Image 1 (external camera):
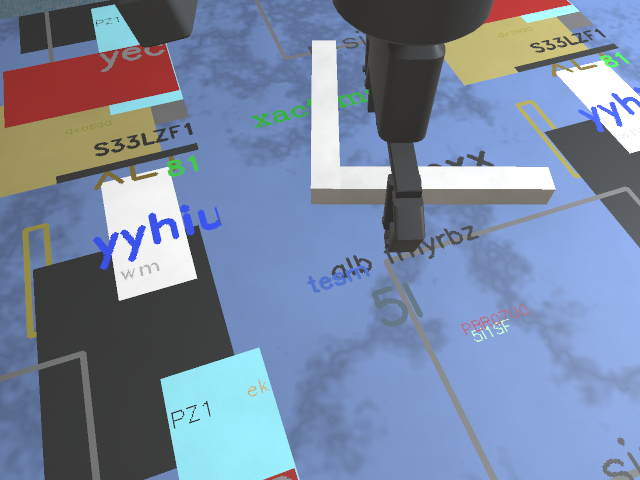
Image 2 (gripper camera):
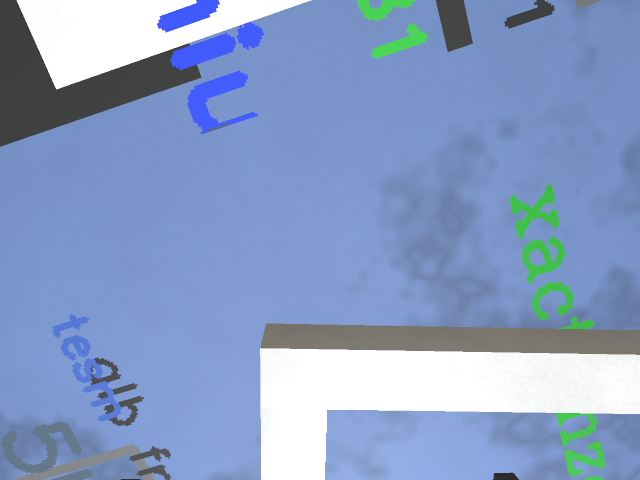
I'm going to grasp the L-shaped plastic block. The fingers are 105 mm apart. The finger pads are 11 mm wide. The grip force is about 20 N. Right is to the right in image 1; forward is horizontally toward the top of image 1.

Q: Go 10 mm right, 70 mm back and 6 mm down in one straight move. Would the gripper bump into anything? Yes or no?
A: Yes
